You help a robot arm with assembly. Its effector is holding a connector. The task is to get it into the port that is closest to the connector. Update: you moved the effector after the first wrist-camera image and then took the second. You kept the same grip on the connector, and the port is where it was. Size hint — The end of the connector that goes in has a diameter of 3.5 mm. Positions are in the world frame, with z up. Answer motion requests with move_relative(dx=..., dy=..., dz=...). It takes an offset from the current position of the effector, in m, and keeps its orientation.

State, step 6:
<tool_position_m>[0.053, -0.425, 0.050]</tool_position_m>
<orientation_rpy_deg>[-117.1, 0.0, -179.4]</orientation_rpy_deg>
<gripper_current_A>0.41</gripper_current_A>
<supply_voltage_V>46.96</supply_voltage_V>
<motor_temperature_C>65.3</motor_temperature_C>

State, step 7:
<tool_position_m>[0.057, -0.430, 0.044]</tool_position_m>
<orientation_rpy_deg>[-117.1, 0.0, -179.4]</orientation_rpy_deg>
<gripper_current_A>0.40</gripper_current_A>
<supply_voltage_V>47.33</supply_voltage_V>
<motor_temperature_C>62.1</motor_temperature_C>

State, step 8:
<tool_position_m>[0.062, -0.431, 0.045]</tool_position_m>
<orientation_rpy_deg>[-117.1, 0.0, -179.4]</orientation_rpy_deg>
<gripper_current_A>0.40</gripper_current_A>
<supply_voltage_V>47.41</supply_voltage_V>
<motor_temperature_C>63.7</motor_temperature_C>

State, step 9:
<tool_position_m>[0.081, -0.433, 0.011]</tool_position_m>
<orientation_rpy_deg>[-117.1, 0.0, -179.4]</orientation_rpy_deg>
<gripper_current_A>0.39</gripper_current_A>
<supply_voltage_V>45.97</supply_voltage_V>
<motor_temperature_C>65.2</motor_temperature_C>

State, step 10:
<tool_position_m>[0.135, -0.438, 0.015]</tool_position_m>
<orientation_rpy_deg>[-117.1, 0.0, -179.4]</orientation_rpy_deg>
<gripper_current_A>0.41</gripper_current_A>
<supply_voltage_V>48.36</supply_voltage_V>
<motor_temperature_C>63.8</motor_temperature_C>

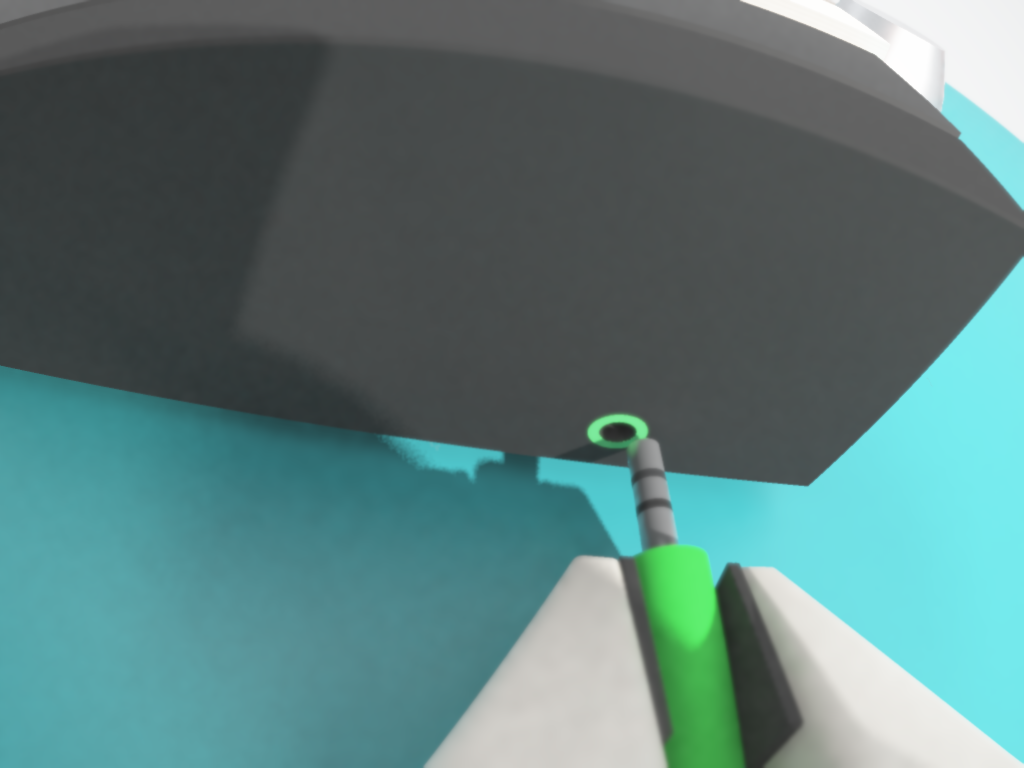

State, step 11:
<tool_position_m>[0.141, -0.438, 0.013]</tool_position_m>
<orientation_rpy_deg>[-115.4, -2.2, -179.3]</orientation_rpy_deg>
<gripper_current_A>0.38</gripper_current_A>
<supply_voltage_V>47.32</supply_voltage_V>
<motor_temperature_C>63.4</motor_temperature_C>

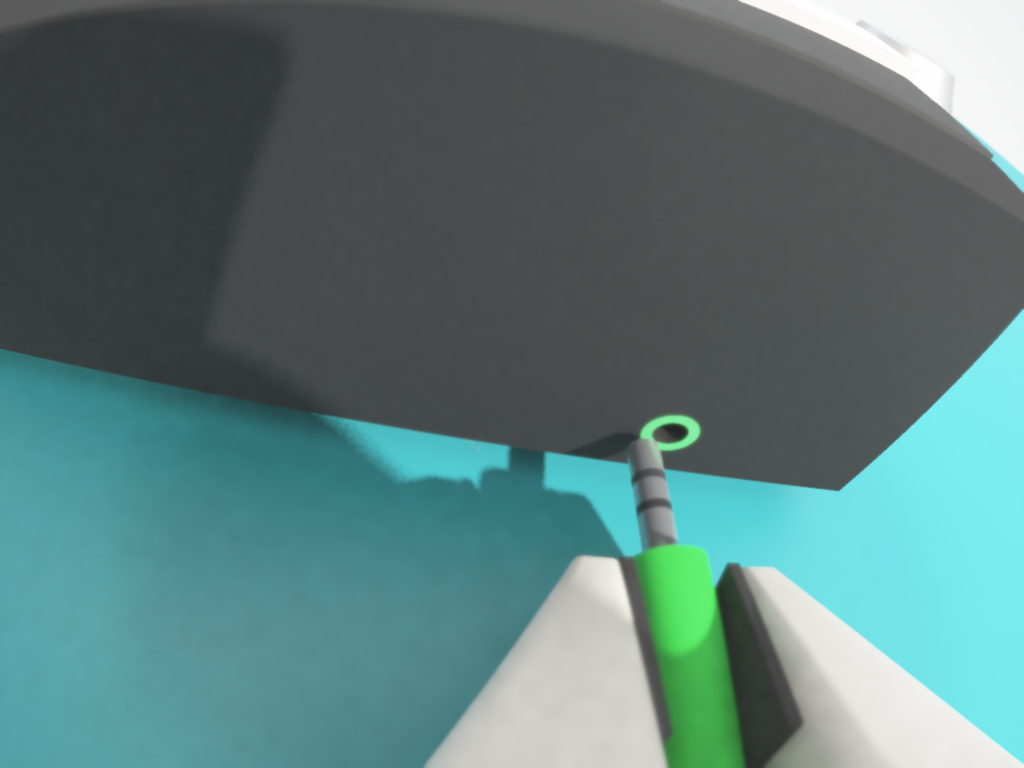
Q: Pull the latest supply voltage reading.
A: 47.32 V
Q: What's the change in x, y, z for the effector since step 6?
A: [0.088, -0.013, -0.037]
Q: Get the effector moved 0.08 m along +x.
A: move_relative(dx=0.080, dy=0.000, dz=0.000)
